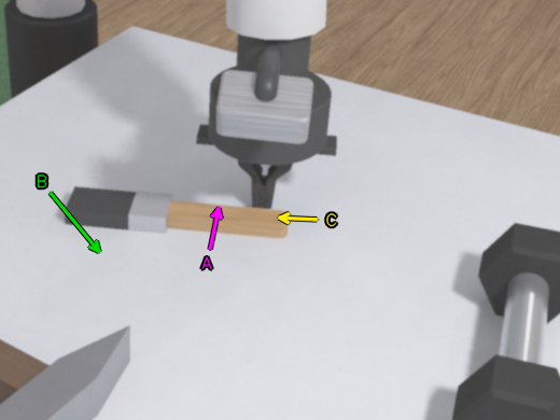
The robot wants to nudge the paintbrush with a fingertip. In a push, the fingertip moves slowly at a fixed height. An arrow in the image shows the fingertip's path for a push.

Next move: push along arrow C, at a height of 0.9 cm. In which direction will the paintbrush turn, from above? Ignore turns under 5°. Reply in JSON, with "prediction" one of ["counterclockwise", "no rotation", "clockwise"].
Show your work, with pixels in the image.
The push goes from [316, 219] to [279, 217].
In the image, it goes mostly left.
The center of mass is at [166, 213].
The push's line passes through the center of mass.
Pushing left, through the center of mass, slides it with almost no turn.
Answer: {"prediction": "no rotation"}
